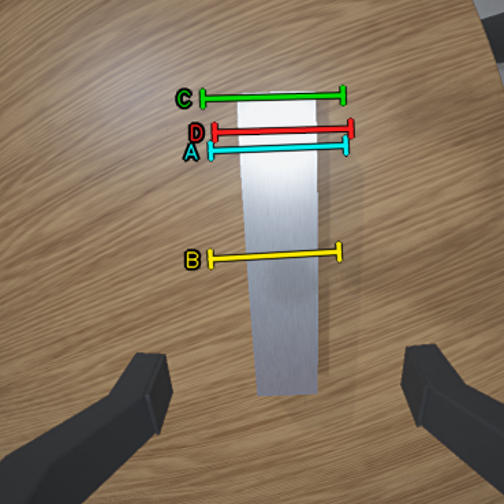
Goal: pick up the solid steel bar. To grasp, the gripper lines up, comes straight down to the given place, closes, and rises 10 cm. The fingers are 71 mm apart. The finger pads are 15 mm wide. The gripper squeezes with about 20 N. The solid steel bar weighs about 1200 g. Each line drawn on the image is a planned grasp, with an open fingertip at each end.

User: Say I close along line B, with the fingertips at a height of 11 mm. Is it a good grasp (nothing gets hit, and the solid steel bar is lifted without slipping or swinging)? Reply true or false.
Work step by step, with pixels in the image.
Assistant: Open fingertips: [210, 259] and [339, 251]
Way in: clear.
The fingers overlap it by 13 mm from their tips.
Width at the pads: 36 mm
Once gripped, the pads press on it head-on.
Weight: about 1200 g
Center of mass: [282, 256], 1 mm horizontally from the middle of where it's gripped
The pads can hold that.
Answer: true
